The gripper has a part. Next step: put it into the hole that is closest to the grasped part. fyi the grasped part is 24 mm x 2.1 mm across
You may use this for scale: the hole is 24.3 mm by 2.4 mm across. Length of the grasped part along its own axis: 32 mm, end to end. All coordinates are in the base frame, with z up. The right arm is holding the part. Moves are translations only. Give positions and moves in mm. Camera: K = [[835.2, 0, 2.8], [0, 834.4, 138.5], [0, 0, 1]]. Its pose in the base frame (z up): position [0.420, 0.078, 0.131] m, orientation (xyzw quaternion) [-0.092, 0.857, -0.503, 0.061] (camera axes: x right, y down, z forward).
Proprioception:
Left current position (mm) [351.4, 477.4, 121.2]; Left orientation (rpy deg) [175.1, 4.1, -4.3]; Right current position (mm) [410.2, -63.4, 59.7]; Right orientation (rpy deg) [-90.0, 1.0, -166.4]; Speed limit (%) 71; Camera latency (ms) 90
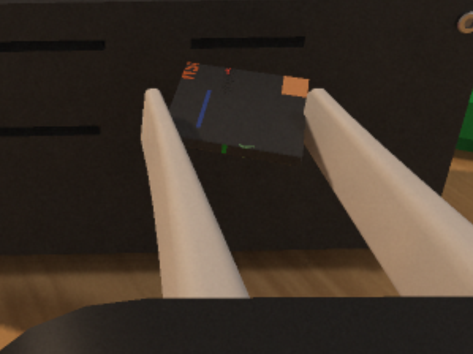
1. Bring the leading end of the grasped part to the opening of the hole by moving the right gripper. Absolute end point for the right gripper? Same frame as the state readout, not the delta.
[410.0, -73.6, 62.6]

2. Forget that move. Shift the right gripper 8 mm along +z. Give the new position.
[410.2, -63.4, 67.7]

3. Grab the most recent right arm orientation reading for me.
[-90.0, 1.0, -166.4]
